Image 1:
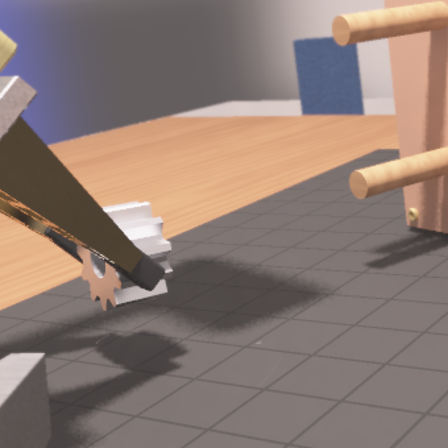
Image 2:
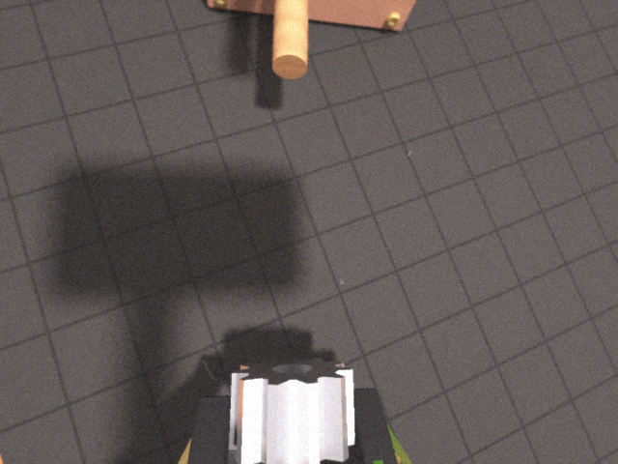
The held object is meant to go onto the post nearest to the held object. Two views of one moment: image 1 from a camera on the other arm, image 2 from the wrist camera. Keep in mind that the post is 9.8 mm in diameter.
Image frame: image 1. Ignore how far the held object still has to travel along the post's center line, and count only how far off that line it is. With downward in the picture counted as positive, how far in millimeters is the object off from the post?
+2 mm
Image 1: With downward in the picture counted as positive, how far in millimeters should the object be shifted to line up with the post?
-2 mm
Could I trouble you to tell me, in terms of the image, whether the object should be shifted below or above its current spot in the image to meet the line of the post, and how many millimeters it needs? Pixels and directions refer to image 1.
Above, 2 mm
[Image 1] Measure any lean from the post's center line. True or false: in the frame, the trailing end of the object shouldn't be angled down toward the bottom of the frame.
False
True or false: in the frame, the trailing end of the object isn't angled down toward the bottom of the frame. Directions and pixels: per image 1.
True
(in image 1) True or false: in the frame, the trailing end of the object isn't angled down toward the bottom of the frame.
True
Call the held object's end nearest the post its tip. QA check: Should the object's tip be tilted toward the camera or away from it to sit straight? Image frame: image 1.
The tip should be tilted 2° toward the camera.
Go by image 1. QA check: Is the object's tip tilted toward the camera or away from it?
The tip is tilted 2° away from the camera.
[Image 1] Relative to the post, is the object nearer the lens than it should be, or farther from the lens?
Nearer
